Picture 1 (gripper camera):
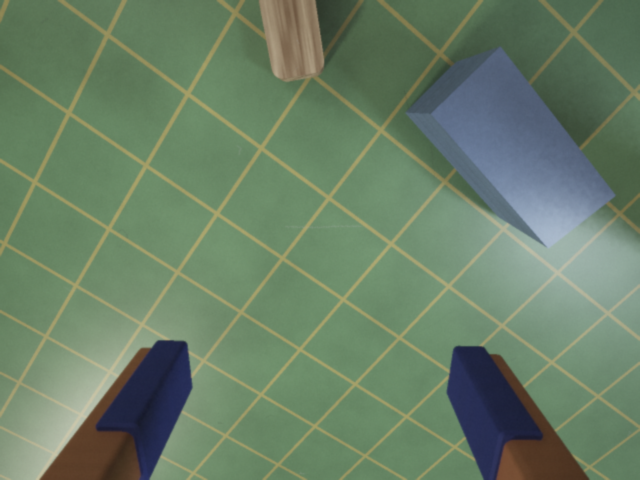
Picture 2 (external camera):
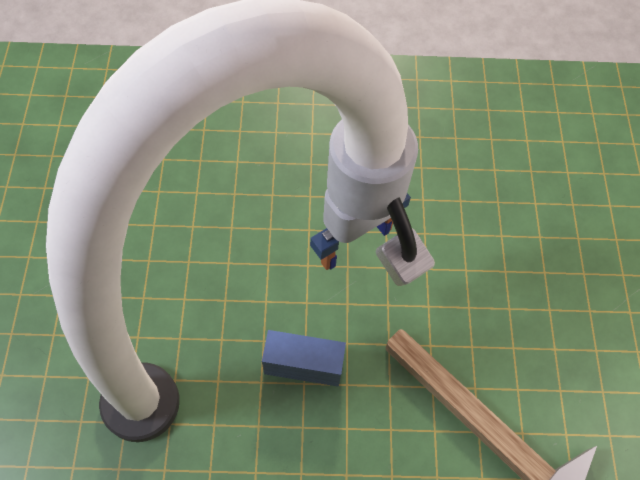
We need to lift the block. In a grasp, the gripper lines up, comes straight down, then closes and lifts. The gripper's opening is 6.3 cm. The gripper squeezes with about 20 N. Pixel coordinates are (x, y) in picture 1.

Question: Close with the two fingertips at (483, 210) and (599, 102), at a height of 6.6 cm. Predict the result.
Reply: The fingers miss it, and close on air.
